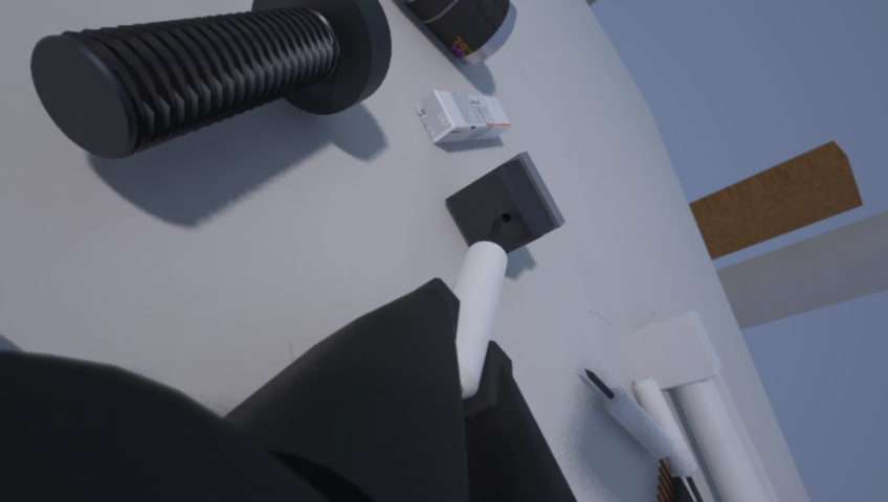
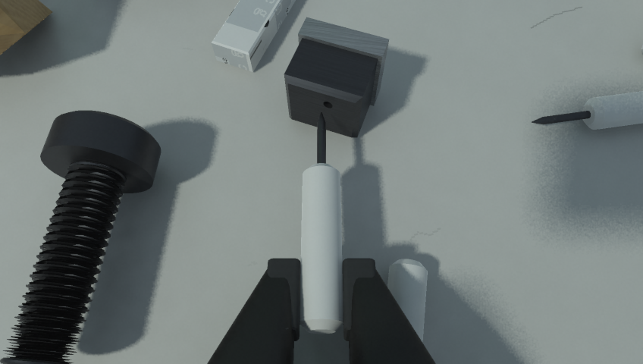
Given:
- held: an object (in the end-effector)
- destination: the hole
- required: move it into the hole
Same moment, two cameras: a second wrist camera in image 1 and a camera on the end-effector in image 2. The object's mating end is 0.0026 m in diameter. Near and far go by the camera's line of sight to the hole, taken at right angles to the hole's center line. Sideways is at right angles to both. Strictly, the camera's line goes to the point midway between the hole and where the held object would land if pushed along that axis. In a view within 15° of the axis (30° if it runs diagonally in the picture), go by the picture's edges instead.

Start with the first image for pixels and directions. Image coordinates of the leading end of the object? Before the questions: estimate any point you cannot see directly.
(499, 217)
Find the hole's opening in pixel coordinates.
(505, 218)
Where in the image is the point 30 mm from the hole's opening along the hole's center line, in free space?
(464, 244)
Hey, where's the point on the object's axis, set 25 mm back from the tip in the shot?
(484, 266)
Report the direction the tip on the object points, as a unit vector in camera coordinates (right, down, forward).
[0.25, -0.55, 0.80]
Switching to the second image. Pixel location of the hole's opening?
(327, 104)
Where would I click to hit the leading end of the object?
(321, 112)
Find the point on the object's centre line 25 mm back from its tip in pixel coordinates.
(321, 185)
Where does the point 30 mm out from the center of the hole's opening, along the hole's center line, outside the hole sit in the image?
(292, 188)
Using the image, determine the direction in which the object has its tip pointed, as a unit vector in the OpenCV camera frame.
[0.00, -0.89, 0.46]
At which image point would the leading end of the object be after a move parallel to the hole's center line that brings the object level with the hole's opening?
(324, 105)
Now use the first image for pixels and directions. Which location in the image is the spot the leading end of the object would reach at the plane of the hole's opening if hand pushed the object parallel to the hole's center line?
(502, 215)
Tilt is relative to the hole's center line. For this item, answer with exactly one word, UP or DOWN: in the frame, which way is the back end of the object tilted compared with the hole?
DOWN
